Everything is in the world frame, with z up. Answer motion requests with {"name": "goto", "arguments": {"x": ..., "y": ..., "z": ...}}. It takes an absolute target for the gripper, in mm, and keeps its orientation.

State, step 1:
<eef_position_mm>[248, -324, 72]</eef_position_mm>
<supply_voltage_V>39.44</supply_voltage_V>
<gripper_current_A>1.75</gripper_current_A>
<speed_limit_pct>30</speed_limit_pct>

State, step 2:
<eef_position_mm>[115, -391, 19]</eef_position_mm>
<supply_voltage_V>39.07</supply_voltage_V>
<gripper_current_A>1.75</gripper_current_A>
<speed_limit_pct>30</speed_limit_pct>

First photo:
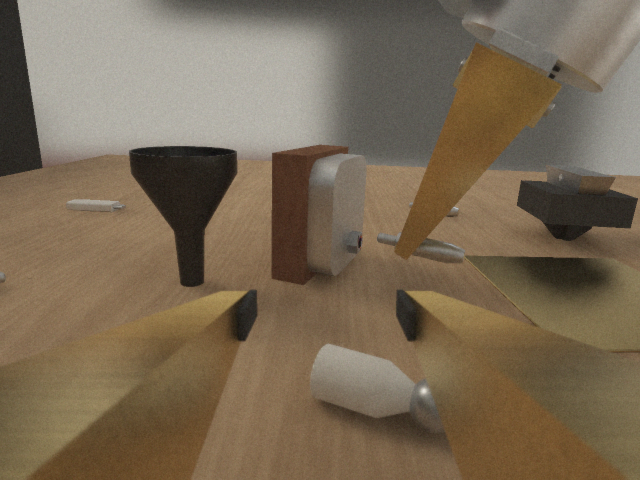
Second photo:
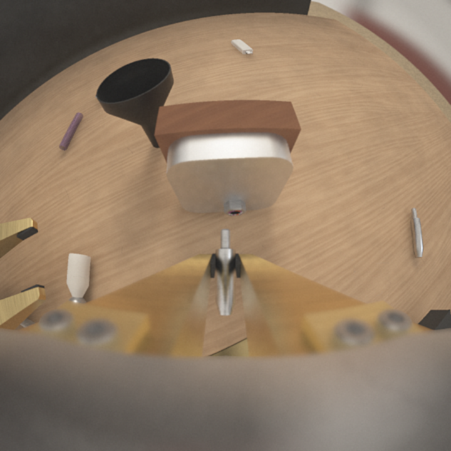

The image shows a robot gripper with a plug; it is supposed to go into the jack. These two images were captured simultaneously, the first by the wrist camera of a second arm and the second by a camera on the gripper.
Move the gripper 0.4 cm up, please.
{"name": "goto", "arguments": {"x": 115, "y": -391, "z": 23}}
